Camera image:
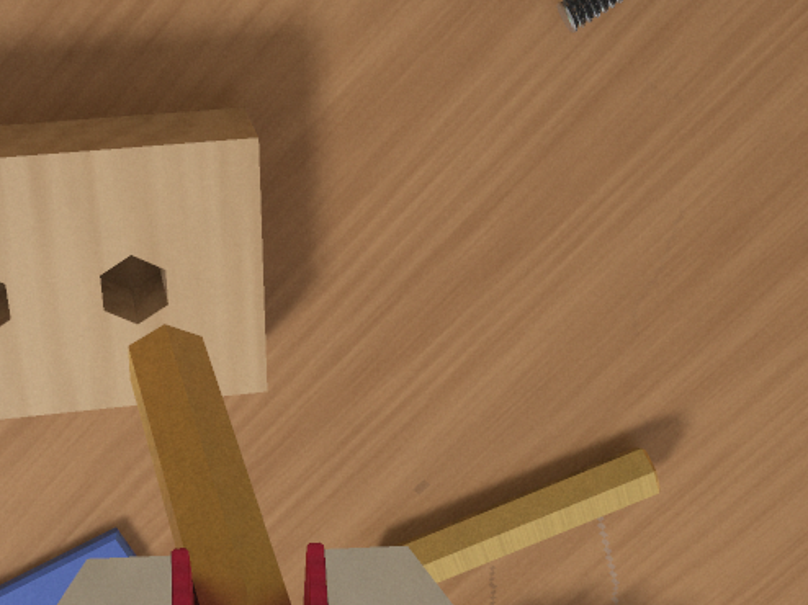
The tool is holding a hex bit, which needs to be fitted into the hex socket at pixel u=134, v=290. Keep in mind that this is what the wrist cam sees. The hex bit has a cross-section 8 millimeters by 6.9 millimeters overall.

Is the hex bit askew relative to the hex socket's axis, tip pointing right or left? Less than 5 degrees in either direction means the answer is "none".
none
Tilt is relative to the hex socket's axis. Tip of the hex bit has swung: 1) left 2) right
1
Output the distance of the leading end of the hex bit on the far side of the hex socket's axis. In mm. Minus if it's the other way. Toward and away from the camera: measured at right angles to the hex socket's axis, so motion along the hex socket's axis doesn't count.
-8
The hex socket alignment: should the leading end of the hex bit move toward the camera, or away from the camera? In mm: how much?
away, 8 mm
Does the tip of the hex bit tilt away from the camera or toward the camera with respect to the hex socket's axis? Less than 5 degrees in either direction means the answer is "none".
toward
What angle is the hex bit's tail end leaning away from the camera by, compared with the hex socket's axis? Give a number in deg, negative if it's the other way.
13.5
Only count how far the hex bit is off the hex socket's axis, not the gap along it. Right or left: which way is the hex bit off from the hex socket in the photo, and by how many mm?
Right, 2 mm
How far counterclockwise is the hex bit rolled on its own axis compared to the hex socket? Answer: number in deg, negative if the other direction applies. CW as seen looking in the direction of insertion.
-0.8
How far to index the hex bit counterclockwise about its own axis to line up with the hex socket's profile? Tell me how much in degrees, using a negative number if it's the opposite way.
0.8
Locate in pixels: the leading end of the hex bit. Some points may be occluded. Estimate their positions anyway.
(164, 354)
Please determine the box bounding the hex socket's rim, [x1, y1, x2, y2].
[100, 256, 168, 322]
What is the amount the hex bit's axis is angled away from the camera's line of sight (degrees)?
41.1 degrees
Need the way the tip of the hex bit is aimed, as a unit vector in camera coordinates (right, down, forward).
[-0.25, -0.73, 0.63]
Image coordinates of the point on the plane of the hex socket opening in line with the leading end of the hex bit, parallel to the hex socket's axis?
(135, 224)
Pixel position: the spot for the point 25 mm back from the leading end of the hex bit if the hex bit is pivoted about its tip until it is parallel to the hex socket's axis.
(197, 500)
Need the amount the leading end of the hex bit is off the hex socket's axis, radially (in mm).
8 mm
